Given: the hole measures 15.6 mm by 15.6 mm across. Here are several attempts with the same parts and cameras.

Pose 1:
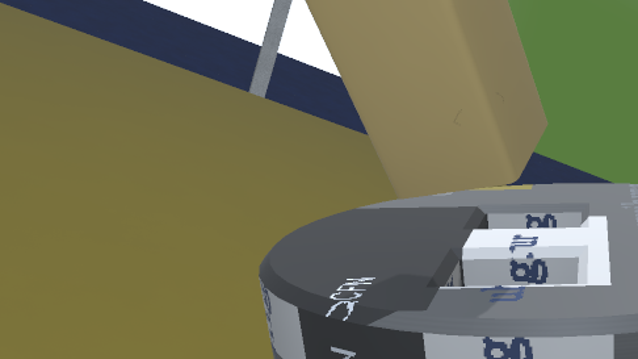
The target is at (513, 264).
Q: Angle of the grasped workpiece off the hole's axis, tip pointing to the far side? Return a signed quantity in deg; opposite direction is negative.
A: +15.3
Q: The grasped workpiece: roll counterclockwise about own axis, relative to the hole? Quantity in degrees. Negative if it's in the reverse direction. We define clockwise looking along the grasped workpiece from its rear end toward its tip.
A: -14.9
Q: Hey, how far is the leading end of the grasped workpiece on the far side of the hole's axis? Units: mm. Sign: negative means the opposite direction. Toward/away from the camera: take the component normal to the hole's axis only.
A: +0.7

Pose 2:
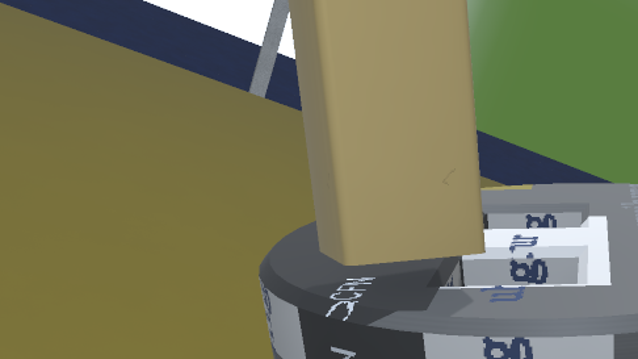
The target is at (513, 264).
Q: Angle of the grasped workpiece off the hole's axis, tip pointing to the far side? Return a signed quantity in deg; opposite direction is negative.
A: -6.4
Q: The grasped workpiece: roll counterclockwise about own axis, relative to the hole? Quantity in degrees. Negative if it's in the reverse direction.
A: +27.1
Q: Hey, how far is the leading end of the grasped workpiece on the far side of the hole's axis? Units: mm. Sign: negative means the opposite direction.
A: -6.3

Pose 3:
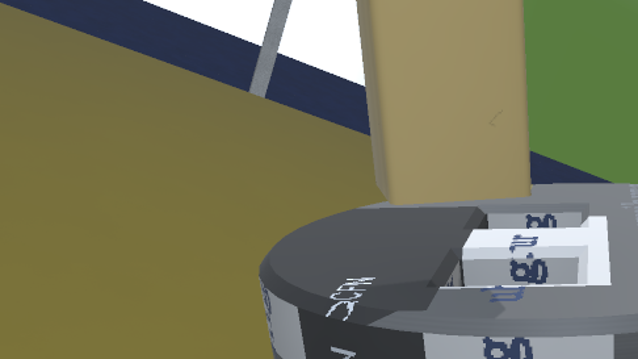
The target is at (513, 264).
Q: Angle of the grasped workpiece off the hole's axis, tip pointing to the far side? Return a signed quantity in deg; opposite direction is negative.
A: -0.2
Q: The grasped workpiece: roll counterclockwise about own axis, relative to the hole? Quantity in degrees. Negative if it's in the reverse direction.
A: +19.1
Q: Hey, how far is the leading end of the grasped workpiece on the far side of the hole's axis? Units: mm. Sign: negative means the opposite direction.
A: -4.1

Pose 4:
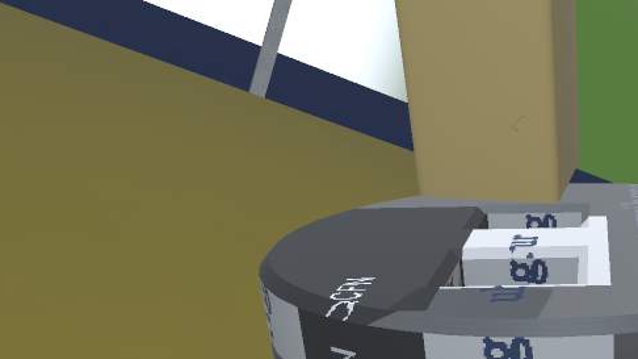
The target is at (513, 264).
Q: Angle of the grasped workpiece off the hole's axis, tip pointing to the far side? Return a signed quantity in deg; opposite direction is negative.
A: +10.0
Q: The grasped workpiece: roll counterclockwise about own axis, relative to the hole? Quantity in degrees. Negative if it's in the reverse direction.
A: -8.5
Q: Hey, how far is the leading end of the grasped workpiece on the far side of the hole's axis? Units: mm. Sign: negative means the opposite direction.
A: -5.7

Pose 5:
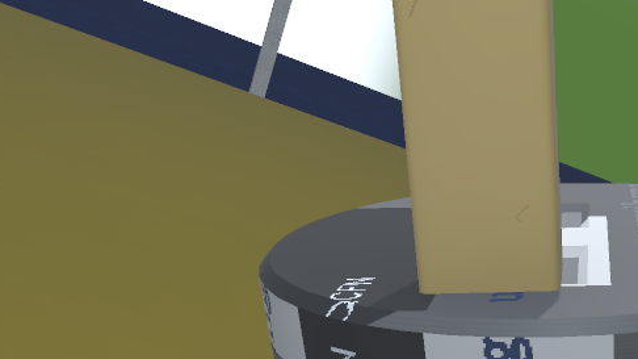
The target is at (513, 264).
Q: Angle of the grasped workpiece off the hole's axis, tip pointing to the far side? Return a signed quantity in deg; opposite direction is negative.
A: -3.4
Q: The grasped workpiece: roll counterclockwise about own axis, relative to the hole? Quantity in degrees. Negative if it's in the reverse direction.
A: +1.1
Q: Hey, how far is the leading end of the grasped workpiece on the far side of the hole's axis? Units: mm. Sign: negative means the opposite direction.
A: -7.6

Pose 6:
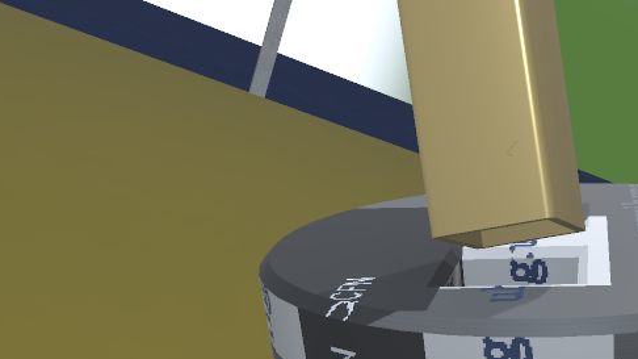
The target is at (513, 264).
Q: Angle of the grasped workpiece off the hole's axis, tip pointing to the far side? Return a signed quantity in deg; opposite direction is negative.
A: -21.2
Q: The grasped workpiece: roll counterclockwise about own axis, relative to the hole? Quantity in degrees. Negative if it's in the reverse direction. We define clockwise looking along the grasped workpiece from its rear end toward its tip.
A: -12.2
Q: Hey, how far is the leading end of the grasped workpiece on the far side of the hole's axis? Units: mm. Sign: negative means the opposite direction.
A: -0.2

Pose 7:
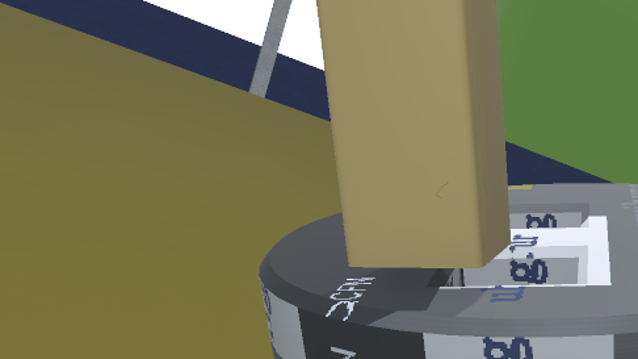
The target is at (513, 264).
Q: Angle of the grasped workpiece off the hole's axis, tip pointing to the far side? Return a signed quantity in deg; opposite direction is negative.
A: -2.8
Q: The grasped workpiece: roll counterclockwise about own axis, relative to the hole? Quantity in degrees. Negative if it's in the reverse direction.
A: -7.6
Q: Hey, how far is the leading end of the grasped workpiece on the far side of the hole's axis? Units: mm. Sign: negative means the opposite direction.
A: -3.8

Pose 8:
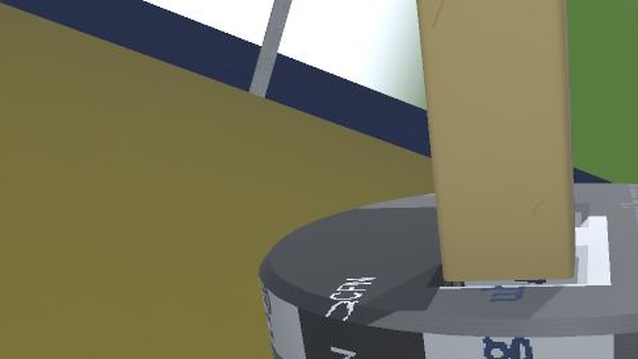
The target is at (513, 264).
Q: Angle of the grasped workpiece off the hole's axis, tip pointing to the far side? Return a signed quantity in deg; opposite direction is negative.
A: 0.0
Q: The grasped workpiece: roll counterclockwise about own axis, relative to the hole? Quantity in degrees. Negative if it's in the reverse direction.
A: 0.0
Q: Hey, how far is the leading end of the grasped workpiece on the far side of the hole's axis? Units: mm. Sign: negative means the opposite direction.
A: 0.0
